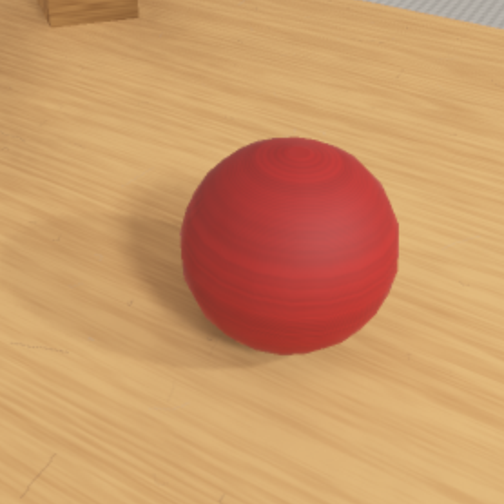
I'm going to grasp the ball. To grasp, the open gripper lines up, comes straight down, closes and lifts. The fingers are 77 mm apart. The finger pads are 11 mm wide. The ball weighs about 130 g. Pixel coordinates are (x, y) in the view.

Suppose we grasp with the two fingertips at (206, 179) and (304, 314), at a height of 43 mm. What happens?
It's held firmly, and lifts cleanly.
